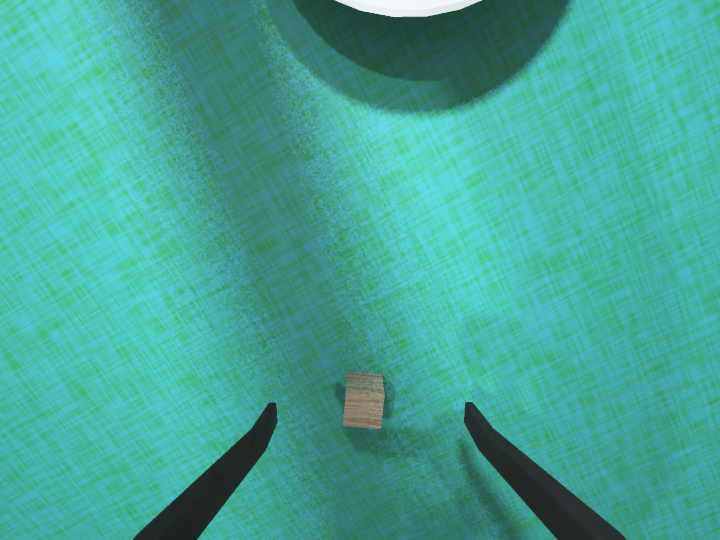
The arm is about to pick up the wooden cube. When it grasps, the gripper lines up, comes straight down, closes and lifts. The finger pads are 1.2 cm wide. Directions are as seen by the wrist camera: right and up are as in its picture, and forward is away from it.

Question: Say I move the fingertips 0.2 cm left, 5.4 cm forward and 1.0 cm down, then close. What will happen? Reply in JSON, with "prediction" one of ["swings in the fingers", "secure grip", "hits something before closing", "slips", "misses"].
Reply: {"prediction": "secure grip"}

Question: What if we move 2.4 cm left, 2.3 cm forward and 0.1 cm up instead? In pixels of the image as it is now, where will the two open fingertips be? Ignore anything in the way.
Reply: (247, 390) and (407, 389)

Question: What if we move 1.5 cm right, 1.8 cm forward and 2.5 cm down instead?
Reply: (313, 443) and (479, 443)
